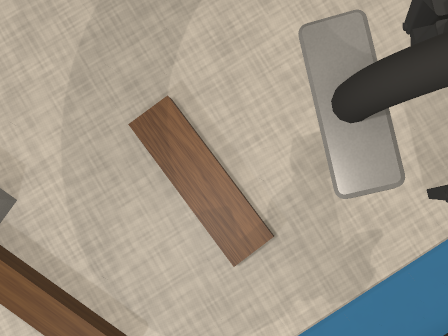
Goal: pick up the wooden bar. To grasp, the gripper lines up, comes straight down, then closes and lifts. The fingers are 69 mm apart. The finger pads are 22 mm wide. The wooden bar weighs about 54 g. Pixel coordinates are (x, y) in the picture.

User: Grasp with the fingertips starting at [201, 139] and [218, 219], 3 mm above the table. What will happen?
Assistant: A finger hits the wooden bar on the way in.
